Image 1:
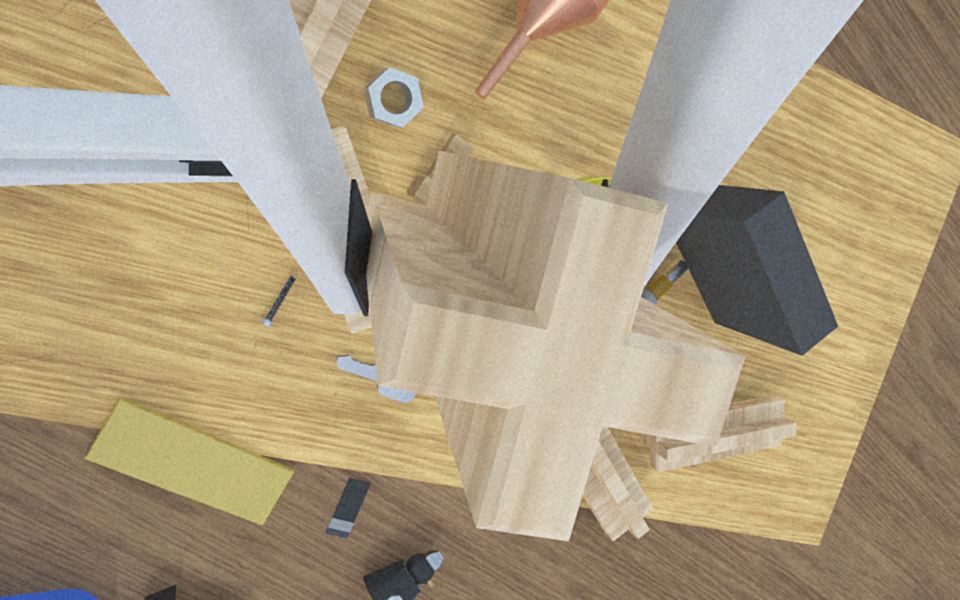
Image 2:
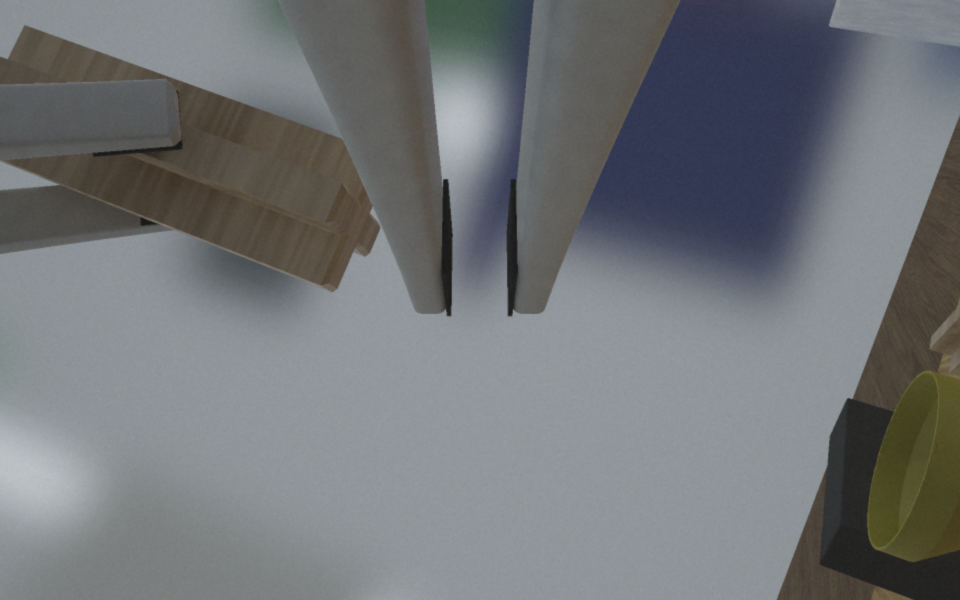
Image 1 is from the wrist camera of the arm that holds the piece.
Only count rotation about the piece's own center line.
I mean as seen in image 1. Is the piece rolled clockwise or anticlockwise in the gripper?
clockwise
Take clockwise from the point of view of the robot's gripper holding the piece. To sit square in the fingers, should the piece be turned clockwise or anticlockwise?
anticlockwise
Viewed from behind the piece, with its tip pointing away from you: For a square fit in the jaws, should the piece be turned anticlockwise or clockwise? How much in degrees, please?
14 degrees anticlockwise
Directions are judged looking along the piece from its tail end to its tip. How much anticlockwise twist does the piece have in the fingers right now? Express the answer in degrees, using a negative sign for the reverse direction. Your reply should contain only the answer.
-14
